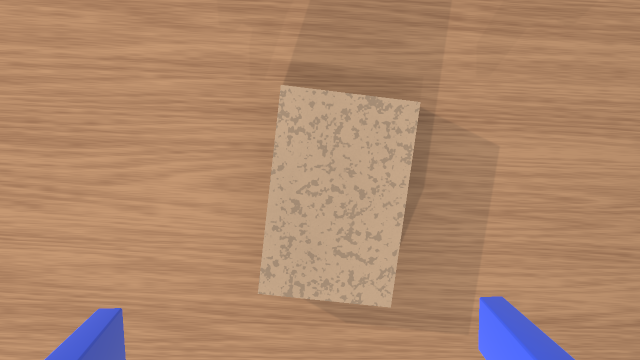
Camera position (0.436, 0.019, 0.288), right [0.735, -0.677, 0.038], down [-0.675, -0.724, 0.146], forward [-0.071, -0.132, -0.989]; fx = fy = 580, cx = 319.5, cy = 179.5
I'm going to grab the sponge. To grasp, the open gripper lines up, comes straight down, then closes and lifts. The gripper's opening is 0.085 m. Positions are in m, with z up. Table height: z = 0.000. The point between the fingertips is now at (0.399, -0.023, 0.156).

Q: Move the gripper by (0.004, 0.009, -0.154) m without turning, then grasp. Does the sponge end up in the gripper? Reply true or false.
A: false

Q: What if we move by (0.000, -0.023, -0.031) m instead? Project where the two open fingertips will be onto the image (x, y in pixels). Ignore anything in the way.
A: (210, 345) and (495, 336)

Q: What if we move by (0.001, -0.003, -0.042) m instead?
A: (173, 284) and (446, 276)

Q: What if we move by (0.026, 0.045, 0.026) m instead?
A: (4, 126) and (473, 117)

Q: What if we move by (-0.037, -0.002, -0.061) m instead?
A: (103, 338) and (349, 330)

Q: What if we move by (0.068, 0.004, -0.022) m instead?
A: (319, 120) and (634, 114)

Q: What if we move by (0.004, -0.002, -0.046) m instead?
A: (181, 272) and (448, 265)
